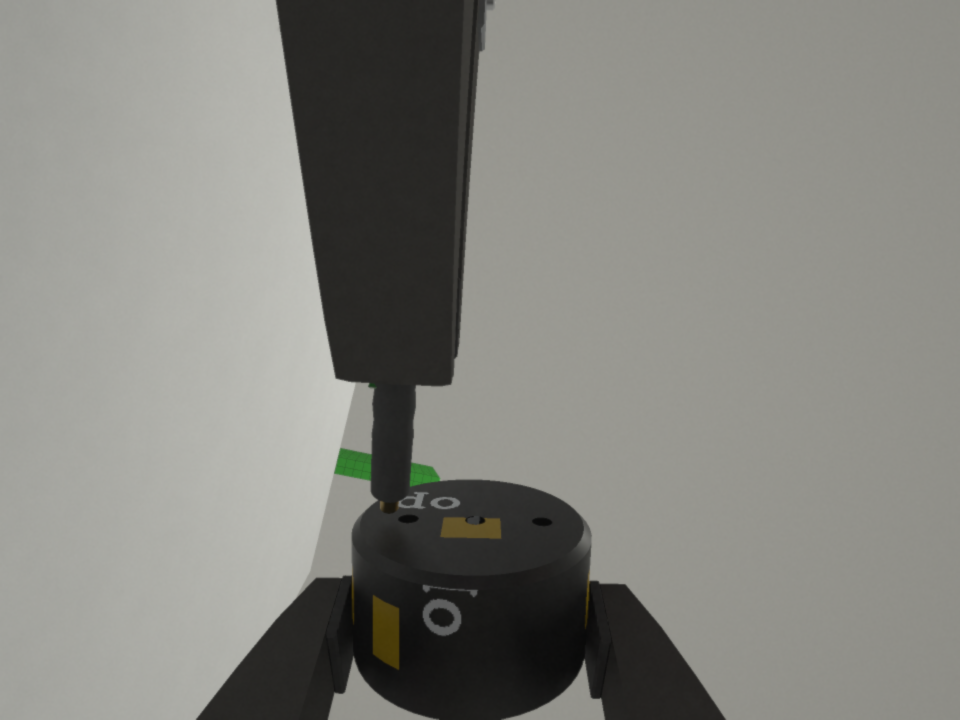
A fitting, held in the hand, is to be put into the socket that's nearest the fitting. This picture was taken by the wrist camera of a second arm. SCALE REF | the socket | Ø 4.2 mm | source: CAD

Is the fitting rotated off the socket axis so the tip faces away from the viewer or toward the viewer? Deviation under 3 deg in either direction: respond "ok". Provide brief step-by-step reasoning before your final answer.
If it were straight, the fitting would be seen about 67° from end-on
It's seen about 46° from end-on
Its back end leans 67 - 46 = 21° toward the viewer, so its tip points away from the viewer
=> Away
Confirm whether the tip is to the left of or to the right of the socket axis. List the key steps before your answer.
Tip at (389, 507), socket at (408, 518)
Gap along the axis ≈ 2.5 mm
Pushed straight in, it lands at (389, 519)
Its miss has a component of 19.1 px to the left
Scale that way ≈ 4.96 px/mm
Offset = 19.1 / 4.96 = 3.9 mm
=> Left
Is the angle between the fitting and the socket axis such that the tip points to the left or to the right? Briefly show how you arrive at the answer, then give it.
Tip at (389, 507)
20 mm back along its center line: (393, 427)
If it were straight, that would be at (388, 411)
The difference has a component of 4.7 px to the right
At about 5.29 px/mm, that's 4.7 / 5.29 = 0.9 mm
Its back end leans asin(0.9 / 20) = 3° that way, so its tip points to the left
=> Left
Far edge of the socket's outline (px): (408, 514)
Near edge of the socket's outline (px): (408, 523)
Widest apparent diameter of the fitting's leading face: 19 px
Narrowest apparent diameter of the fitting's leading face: 13 px
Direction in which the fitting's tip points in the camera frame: [-0.12, 0.87, 0.49]
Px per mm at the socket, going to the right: 4.9
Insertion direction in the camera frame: [-0.02, 0.99, 0.16]
